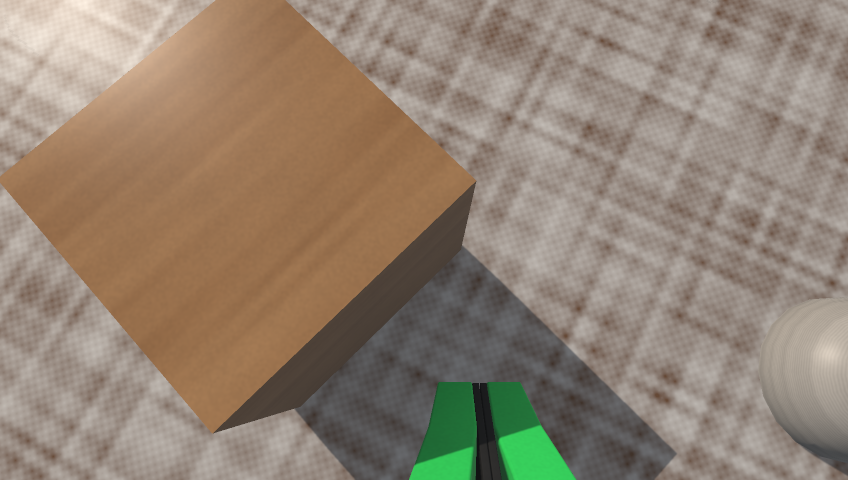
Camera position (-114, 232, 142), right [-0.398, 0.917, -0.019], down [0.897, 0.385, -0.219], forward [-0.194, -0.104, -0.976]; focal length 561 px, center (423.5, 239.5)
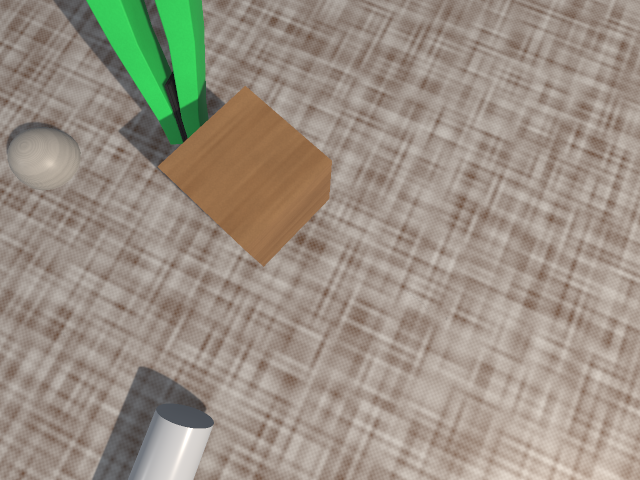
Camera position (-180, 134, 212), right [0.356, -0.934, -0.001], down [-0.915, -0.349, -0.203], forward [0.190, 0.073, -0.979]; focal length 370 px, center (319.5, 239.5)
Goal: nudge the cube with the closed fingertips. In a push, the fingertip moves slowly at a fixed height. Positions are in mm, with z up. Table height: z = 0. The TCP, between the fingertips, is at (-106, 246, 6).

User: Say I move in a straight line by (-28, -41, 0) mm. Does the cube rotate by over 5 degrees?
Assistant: Yes.
